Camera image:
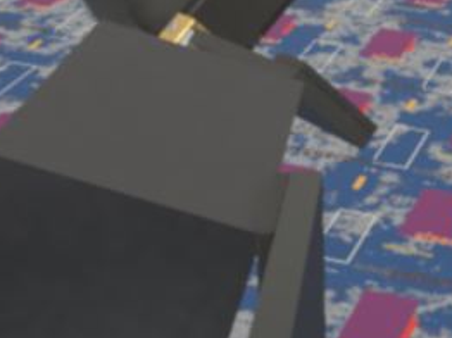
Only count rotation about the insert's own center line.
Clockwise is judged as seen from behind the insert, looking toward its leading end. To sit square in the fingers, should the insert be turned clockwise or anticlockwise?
anticlockwise
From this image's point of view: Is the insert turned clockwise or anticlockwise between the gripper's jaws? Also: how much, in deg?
18 degrees clockwise
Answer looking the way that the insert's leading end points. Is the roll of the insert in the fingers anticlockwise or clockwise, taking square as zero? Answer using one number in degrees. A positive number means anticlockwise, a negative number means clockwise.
-18
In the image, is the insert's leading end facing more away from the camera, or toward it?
away
